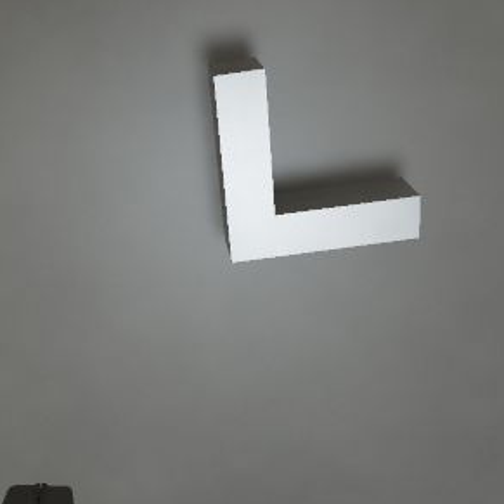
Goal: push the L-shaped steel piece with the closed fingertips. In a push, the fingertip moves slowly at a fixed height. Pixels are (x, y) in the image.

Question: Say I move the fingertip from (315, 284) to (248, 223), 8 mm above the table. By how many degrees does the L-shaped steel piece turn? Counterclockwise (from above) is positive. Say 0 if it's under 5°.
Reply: -15
